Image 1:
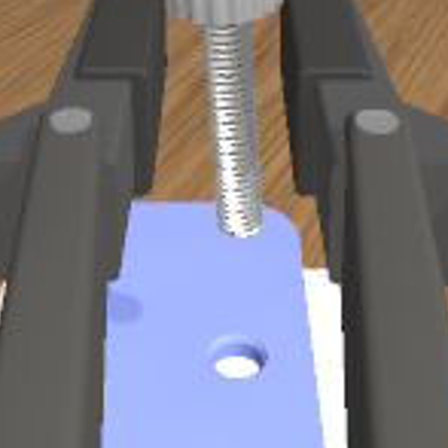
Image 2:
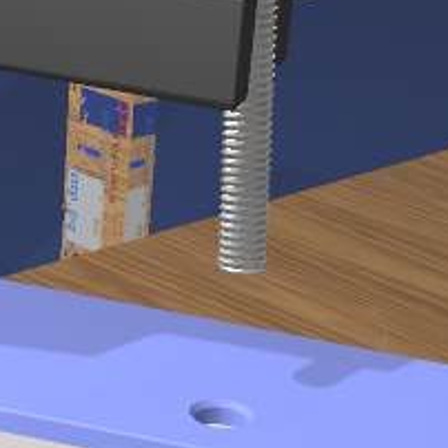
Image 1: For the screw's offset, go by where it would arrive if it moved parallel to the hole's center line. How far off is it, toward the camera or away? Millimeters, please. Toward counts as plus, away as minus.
-0.9 mm

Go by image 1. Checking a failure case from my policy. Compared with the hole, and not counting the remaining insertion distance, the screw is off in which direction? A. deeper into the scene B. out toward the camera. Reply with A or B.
A

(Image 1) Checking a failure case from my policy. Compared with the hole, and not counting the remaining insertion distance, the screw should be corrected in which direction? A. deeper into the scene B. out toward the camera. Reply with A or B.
B

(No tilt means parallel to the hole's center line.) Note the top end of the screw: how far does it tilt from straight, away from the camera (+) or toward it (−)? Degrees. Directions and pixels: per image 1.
-4.6°

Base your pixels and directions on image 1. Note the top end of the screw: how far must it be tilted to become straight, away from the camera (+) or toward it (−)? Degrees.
4.6°

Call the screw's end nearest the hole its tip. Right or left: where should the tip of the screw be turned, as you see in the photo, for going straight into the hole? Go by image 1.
left

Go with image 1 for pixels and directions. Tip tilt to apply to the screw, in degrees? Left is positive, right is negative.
+3.5°
